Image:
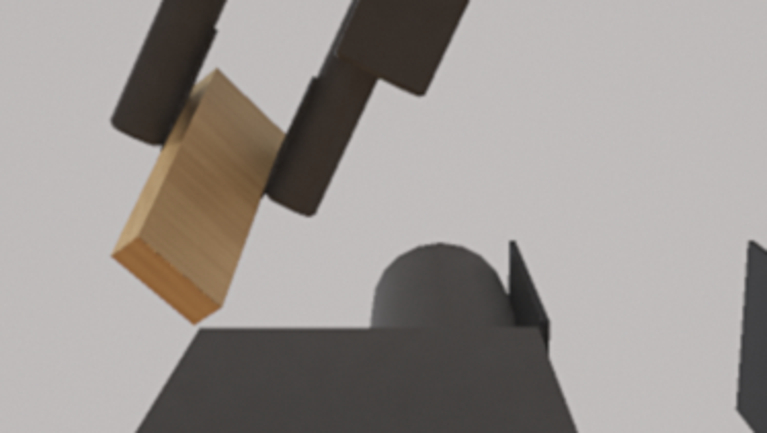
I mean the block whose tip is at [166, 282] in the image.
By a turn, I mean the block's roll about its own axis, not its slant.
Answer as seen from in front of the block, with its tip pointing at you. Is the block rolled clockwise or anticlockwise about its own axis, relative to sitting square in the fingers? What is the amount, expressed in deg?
23° clockwise
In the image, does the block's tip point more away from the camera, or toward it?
toward
